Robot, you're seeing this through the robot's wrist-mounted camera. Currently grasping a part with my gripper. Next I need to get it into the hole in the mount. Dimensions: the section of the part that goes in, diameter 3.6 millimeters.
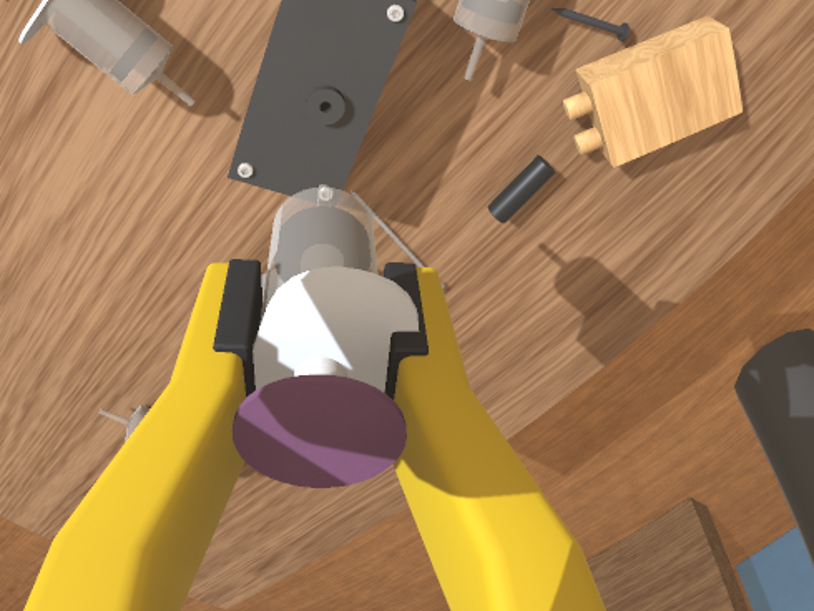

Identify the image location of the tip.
(324, 188)
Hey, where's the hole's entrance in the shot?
(325, 107)
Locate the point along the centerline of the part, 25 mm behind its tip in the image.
(323, 242)
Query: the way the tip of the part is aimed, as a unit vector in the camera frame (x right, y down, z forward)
[0.00, -0.51, 0.86]
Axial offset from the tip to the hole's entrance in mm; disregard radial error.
52.5 mm
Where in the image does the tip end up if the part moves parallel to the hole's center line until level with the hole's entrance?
(325, 110)
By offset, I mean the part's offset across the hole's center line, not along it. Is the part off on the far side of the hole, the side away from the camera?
Yes
